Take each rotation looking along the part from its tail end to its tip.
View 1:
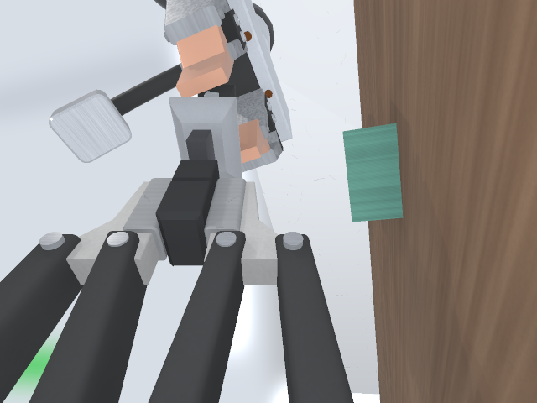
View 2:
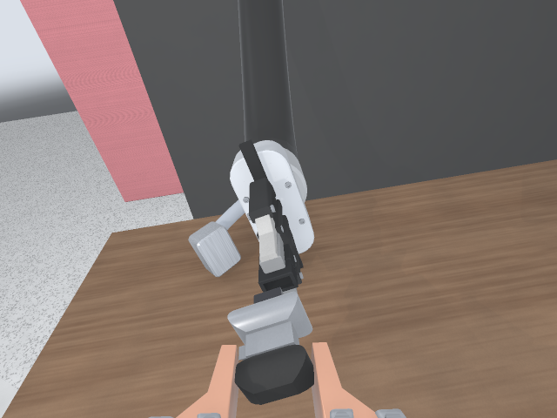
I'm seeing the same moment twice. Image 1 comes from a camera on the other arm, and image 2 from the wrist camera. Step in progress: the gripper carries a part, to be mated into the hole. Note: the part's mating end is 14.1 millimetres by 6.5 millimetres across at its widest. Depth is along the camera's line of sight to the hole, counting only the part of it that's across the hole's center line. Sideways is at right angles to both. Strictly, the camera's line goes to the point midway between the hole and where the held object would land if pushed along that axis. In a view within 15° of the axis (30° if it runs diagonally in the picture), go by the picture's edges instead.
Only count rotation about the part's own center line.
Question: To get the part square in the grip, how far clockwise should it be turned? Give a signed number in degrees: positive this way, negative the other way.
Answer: 19
